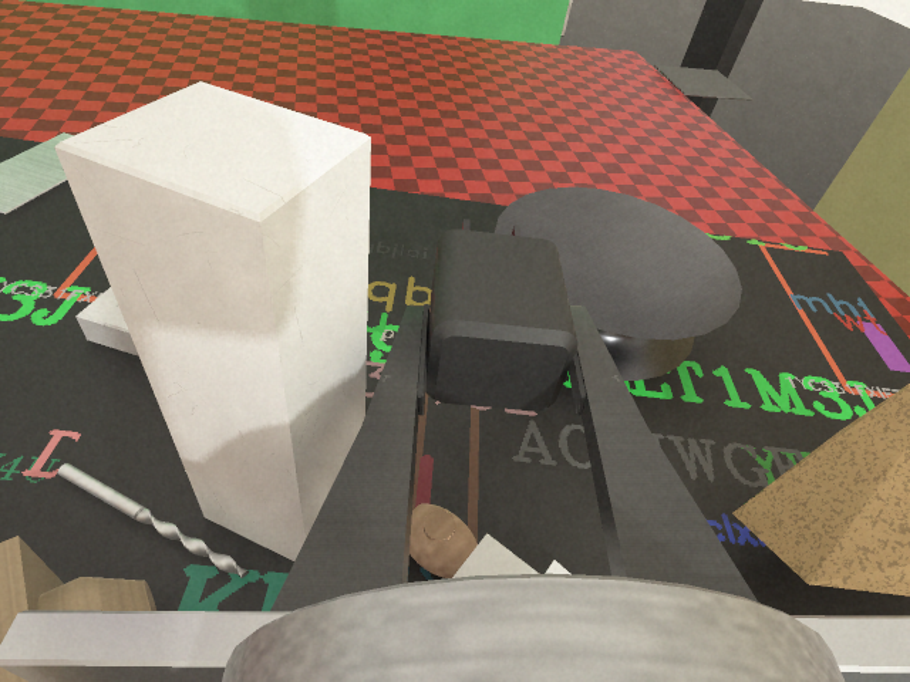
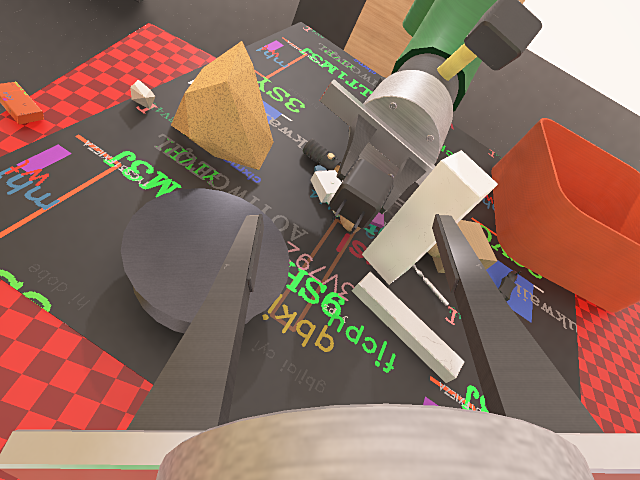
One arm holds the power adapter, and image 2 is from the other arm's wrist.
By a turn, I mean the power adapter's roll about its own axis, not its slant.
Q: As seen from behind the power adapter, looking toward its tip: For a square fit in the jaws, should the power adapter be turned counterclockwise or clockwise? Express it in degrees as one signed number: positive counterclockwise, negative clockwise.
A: 8
